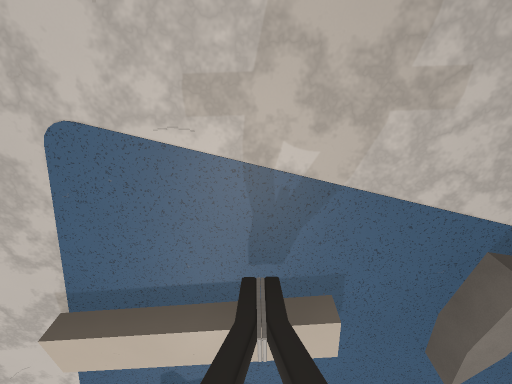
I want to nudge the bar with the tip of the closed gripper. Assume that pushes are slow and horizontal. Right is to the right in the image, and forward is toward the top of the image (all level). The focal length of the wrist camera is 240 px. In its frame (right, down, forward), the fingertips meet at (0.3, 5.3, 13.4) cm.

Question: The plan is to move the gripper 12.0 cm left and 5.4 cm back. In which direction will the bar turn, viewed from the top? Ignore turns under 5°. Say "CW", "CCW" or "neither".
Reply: CCW

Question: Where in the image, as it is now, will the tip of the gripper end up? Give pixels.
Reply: (77, 346)

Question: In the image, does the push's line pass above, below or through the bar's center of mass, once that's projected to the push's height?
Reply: Above it

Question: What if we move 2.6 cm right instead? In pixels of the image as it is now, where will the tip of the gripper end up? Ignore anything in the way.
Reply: (307, 287)
